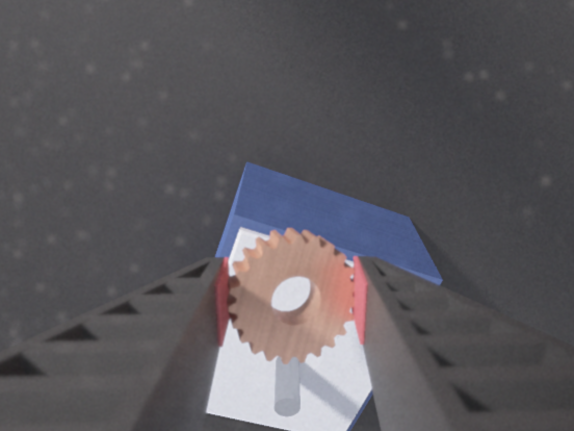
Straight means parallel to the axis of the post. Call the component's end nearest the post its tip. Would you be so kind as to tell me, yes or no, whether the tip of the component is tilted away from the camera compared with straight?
Yes
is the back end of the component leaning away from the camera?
no
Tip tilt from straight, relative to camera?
17.7° away from the camera.
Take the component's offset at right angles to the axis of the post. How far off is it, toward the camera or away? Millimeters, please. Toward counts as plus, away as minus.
+56 mm
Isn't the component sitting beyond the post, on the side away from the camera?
No
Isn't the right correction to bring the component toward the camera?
No
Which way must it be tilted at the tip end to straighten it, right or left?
right
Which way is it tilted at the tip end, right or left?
left
